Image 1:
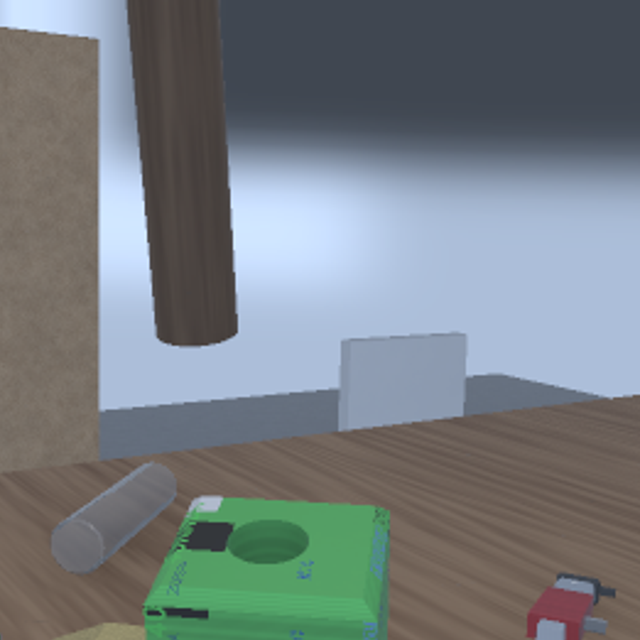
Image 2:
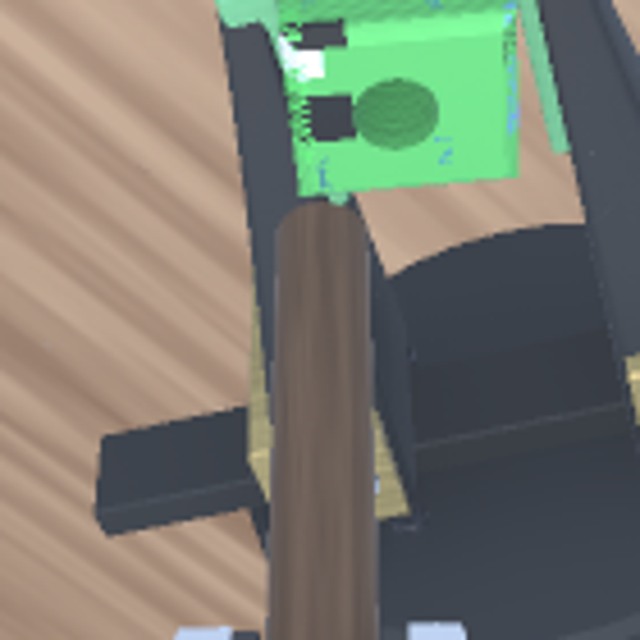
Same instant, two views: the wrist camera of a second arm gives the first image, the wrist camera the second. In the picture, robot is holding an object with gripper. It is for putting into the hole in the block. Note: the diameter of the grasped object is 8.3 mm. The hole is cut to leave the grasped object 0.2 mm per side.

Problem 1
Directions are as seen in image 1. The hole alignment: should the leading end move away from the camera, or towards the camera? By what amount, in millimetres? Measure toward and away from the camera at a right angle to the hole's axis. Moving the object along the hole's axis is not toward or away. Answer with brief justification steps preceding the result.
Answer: Image 1: leading end at (197, 332), hole at (268, 541)
Image 2: leading end at (322, 238), hole at (396, 114)
Let g be the gap along the axis, d the offset away from image 1's camera, and s the offset to the right in image 1
s ≈ -6.3 mm
In image 1 it looks 21.0 mm out along the axis: 0.85 g + 0.53 d + 0.02 s = 21.0
In image 2 it looks 10.2 mm out along the axis: 0.6 g - 0.78 d - 0.18 s = 10.2
Solving: g = 21.7 mm, d = 5.1 mm
Answer: 5.1 mm towards
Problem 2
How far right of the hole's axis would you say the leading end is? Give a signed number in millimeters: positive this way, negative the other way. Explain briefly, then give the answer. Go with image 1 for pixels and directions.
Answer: Leading end at (197, 332), hole at (268, 541)
Gap along the axis ≈ 21.8 mm
Pushed straight in, it lands at (207, 519)
Its miss has a component of 59.5 px left
Scale that way ≈ 9.39 px/mm
Offset = 59.5 / 9.39 = 6.3 mm
Answer: -6.3
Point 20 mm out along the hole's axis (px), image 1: (262, 364)
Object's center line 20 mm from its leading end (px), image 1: (182, 132)
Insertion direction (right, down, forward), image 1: [0.01, 0.93, 0.37]
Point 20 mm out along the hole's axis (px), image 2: (405, 248)
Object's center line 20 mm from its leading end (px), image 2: (322, 398)
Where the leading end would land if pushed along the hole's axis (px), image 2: (318, 91)
